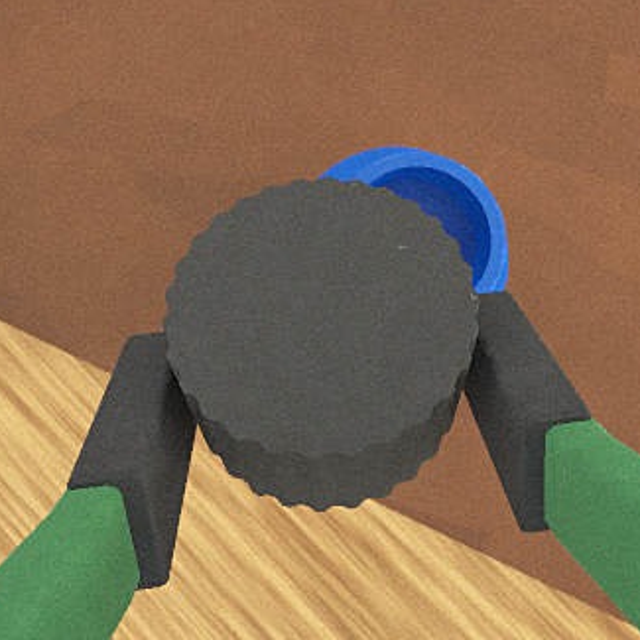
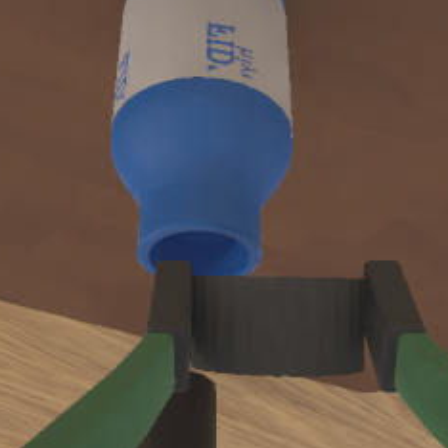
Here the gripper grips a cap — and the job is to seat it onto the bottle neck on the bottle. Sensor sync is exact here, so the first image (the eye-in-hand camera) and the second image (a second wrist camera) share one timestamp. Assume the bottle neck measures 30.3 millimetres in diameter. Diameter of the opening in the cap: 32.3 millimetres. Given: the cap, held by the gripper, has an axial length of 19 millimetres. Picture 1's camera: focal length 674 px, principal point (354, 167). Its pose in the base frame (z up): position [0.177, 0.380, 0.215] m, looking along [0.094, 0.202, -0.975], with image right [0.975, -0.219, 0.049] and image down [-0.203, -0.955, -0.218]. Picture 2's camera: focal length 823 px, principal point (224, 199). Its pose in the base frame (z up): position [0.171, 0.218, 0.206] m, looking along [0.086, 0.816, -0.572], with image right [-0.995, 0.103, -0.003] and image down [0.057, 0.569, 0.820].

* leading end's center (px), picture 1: (326, 367)
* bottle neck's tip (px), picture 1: (418, 238)
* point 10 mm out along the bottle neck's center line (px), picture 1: (427, 230)
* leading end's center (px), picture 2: (277, 277)
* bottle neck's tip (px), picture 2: (199, 258)
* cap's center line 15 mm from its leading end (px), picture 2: (276, 348)
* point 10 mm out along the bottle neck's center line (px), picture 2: (198, 294)
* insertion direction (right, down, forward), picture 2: [0.00, -0.82, 0.57]
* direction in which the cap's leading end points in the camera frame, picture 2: [0.02, -0.99, 0.10]
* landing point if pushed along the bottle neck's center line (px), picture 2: (275, 217)
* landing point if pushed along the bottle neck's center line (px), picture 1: (326, 360)

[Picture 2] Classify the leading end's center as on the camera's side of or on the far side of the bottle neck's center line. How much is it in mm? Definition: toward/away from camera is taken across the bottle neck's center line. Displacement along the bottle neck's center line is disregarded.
camera's side, 18 mm

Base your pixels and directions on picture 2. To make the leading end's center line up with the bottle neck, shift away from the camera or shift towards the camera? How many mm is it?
away, 18 mm

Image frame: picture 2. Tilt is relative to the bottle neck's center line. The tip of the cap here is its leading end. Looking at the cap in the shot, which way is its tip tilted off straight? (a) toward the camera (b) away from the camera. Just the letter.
a

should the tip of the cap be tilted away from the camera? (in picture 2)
yes

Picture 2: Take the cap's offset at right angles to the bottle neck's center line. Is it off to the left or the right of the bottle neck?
right

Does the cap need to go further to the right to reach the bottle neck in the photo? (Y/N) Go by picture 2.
N

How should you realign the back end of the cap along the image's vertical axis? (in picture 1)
Tilt it down

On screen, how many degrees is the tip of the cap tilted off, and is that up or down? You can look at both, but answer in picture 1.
29°, down
